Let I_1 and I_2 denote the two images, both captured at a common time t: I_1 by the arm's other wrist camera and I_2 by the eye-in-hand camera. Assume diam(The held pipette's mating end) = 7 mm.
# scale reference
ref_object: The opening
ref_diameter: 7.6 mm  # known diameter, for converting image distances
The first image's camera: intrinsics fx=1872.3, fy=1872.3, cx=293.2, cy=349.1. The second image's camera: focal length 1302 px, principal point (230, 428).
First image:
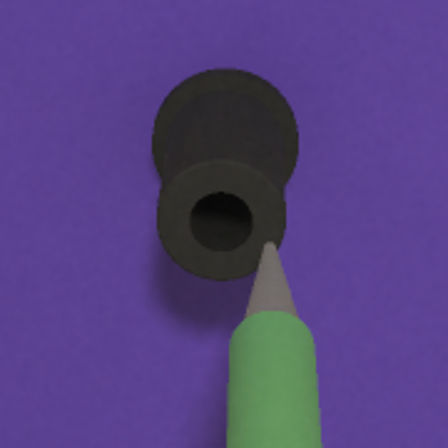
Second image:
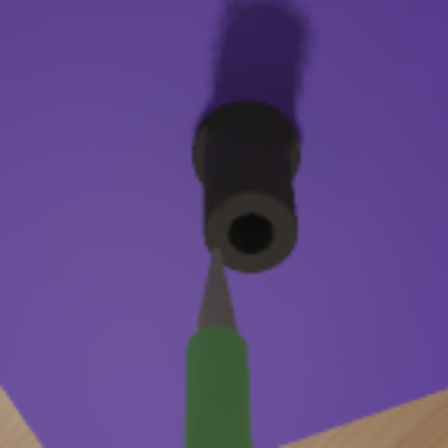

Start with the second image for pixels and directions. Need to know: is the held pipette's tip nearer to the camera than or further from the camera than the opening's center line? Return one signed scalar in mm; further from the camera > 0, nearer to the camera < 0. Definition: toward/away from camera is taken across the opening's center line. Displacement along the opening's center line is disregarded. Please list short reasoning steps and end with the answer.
The second image: tip at (216, 251), opening at (251, 233)
The first image: tip at (269, 247), opening at (221, 222)
Let g be the gap along the axis, d the offset away from the second image's camera, and s the offset to the right in the second image
s ≈ -5.7 mm
In the second image it looks 2.5 mm out along the axis: 0.49 g + 0.87 d + 0.02 s = 2.5
In the first image it looks 2.6 mm out along the axis: 0.36 g - 0.93 d + 0.1 s = 2.6
Solving: g = 6.7 mm, d = -0.8 mm
Answer: -0.8
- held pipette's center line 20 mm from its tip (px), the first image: (271, 318)
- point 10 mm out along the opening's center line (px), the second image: (253, 265)
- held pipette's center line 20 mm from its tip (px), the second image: (216, 321)
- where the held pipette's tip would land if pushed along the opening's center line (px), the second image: (215, 230)
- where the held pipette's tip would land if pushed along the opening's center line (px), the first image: (269, 226)
